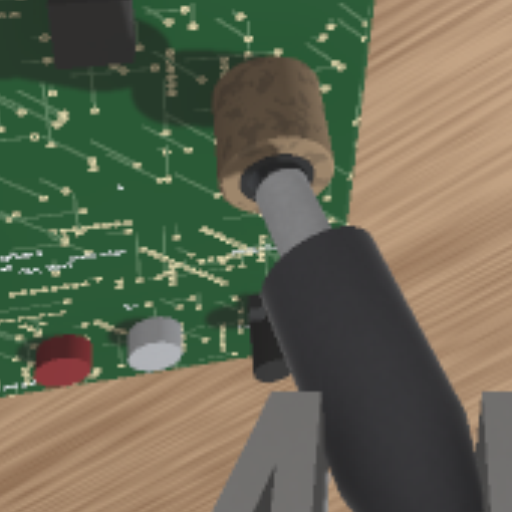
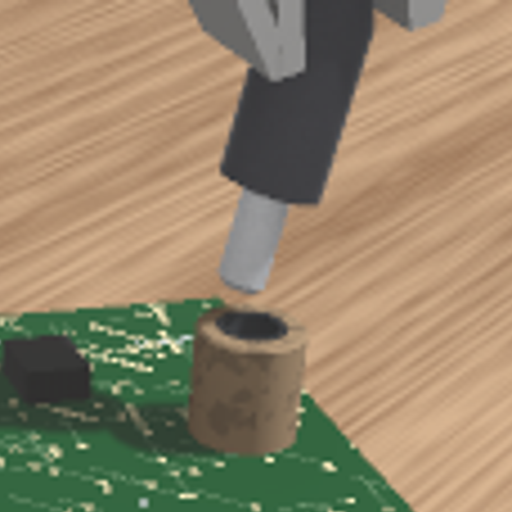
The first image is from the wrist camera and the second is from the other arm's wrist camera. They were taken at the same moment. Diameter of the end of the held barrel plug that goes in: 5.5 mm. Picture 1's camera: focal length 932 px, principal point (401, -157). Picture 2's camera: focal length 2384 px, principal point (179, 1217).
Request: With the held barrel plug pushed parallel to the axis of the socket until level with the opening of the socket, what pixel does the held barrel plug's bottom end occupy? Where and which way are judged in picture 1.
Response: (274, 158)

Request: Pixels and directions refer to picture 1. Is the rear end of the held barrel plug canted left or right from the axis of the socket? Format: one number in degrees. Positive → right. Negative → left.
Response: 14

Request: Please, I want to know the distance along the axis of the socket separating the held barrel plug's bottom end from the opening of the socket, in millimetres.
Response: 3.0 mm

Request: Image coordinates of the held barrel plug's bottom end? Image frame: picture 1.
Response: (277, 182)

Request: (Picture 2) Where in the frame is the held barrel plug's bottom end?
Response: (239, 287)

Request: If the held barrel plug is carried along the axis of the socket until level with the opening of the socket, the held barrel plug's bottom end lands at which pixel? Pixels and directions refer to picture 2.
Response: (236, 313)

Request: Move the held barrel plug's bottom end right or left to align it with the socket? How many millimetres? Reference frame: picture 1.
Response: 0.0 mm

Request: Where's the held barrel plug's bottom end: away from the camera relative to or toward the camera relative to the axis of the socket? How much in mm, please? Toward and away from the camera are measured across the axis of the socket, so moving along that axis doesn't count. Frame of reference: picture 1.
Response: toward, 3.5 mm

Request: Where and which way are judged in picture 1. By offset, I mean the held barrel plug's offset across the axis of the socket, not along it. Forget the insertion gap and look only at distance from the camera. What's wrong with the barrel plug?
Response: Too close to the camera.

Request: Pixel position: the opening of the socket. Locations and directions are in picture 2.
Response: (252, 326)

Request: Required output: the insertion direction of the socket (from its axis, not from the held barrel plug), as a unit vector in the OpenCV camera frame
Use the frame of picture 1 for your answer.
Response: [-0.22, -0.55, 0.81]

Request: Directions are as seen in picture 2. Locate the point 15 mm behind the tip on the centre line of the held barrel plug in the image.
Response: (281, 147)

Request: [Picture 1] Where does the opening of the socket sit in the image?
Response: (277, 179)

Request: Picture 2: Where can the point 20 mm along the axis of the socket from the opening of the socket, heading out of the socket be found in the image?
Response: (270, 139)

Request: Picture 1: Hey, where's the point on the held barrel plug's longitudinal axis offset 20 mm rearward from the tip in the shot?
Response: (359, 356)

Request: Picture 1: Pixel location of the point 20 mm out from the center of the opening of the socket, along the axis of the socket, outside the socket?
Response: (301, 363)

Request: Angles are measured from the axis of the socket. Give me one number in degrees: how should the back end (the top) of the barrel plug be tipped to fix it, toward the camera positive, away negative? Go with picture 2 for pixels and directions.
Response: +8°

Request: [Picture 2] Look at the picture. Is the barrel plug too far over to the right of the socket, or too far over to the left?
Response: left

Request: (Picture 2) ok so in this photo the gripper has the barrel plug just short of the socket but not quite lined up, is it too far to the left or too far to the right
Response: too far to the left
